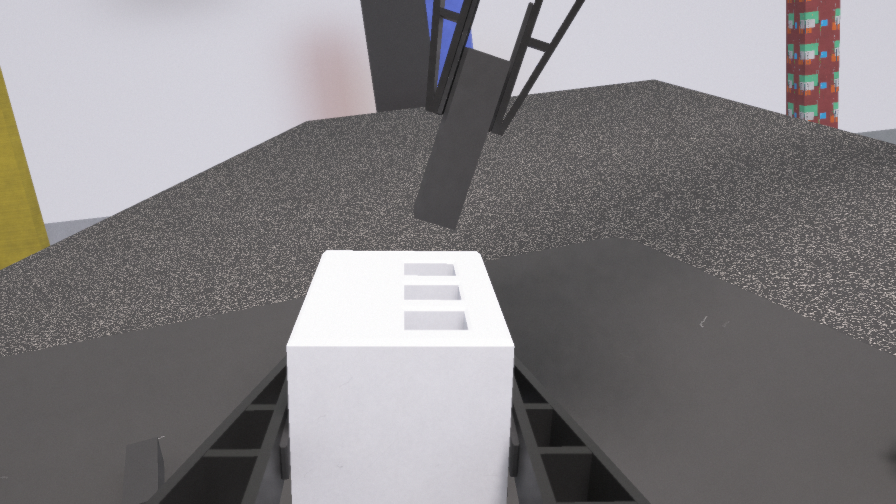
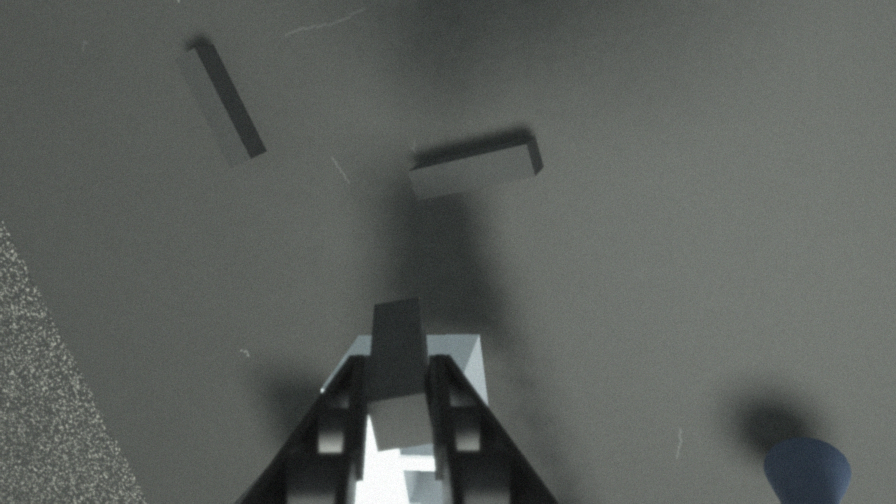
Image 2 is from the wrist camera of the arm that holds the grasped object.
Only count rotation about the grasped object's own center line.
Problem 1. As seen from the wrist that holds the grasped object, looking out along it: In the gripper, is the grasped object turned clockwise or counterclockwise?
Counterclockwise
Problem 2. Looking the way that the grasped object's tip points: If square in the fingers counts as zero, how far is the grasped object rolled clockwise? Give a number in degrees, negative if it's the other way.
-10
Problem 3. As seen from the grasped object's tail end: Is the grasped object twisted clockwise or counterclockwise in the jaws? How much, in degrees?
10° counterclockwise
